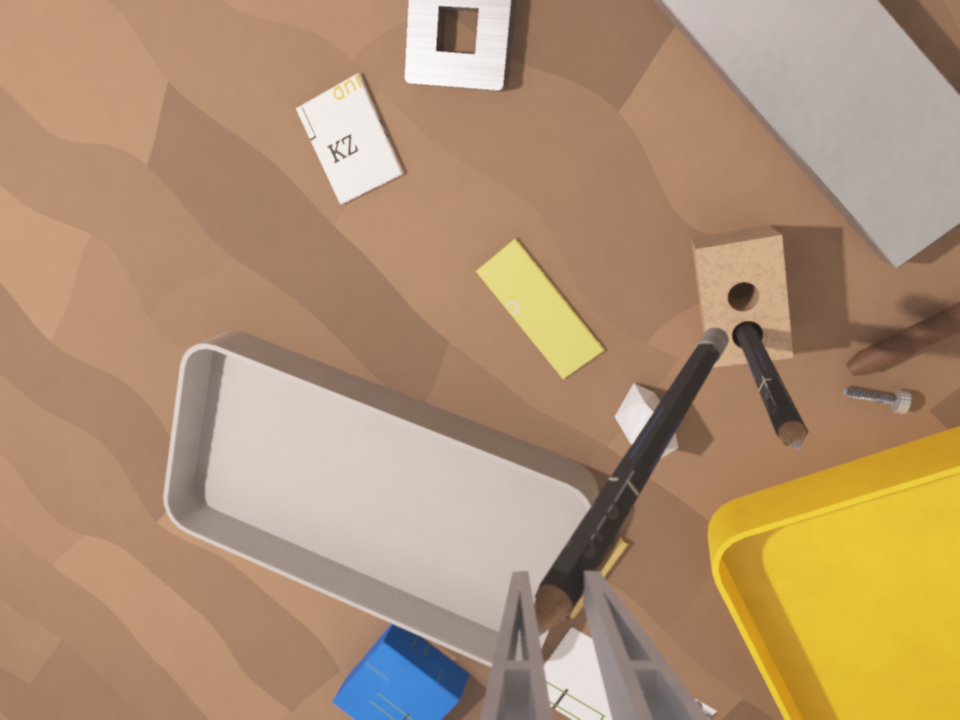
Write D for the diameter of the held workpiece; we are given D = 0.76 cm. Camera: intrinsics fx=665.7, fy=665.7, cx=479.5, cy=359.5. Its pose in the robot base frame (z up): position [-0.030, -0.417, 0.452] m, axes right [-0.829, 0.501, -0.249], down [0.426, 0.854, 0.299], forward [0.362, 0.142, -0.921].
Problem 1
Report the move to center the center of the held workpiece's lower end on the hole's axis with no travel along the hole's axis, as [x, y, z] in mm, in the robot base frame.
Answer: [-12.3, 6.3, 0.0]
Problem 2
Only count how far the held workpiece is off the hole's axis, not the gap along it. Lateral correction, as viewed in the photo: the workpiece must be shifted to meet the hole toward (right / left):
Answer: Right
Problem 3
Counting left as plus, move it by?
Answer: -13.8 mm
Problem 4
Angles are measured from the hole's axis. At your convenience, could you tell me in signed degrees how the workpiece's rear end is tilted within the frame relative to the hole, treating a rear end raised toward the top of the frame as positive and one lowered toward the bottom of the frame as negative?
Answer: -8°
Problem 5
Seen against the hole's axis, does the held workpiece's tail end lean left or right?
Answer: left
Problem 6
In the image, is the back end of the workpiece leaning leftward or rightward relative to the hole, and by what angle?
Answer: Leftward, 16°
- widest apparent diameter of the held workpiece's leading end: 19 px
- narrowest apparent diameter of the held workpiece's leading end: 17 px
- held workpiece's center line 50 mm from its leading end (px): (669, 413)
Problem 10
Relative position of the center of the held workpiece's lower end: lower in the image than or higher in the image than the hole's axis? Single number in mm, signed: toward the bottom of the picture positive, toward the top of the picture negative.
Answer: +0.9
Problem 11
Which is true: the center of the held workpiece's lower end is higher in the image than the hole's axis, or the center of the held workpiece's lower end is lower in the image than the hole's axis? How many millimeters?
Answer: lower, 0.9 mm
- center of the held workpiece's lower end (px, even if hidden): (716, 337)
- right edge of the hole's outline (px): (759, 297)
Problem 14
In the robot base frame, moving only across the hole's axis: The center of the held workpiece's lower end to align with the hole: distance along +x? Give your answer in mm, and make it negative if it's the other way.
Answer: -12.3
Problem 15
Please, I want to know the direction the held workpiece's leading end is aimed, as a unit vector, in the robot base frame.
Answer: [-0.31, 0.02, -0.95]
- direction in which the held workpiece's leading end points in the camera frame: [0.50, -0.40, 0.77]
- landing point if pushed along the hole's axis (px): (704, 297)
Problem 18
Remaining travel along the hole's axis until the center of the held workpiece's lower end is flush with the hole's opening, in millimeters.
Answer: Can't tell exactly when looking along the axis: about 42 to 70 mm. A look from the side would help.
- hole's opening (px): (743, 296)
